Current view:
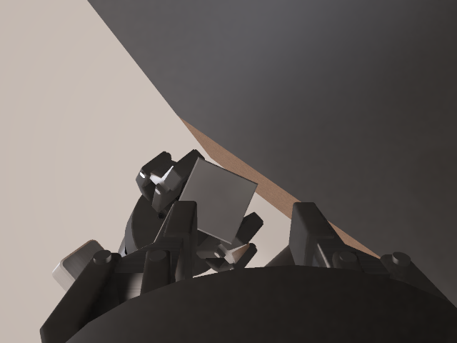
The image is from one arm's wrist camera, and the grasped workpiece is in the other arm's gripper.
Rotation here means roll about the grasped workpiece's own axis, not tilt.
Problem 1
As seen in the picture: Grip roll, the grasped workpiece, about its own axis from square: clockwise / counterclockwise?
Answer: counterclockwise

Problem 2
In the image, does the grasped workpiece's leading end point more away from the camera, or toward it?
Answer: toward

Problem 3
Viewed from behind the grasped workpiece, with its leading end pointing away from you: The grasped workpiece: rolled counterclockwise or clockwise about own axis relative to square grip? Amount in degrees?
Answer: clockwise, 23 deg

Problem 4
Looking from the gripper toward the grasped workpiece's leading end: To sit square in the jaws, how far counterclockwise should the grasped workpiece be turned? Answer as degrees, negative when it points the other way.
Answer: 23

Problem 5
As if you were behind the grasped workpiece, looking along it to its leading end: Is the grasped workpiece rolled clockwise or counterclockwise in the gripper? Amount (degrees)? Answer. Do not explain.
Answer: clockwise, 23 deg
